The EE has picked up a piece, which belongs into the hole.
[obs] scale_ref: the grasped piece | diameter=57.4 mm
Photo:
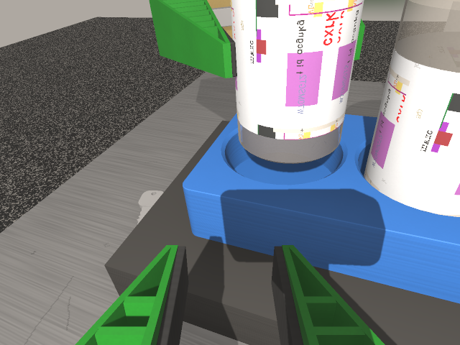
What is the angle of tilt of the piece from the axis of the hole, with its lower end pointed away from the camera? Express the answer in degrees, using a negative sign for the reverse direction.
0

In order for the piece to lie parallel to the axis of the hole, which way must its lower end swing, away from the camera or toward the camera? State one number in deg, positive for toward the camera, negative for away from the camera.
0

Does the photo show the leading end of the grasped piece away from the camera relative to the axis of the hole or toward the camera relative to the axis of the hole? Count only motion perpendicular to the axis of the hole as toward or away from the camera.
away

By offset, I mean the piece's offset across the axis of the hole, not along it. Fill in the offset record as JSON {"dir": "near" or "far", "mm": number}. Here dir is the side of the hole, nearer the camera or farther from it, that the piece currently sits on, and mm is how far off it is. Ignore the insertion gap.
{"dir": "far", "mm": 5}

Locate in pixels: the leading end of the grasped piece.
[288, 136]

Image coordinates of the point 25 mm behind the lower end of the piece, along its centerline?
[290, 96]

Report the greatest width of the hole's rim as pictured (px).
119

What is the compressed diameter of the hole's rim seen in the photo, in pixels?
63

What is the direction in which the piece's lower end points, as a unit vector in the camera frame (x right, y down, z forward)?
[0.07, 0.80, 0.60]

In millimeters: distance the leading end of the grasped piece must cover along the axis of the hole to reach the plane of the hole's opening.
3 mm

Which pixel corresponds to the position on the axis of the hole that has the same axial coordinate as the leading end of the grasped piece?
[282, 141]

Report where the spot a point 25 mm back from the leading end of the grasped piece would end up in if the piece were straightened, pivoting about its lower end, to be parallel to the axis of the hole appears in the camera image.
[290, 96]

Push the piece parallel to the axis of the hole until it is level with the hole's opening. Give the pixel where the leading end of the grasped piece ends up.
[287, 141]
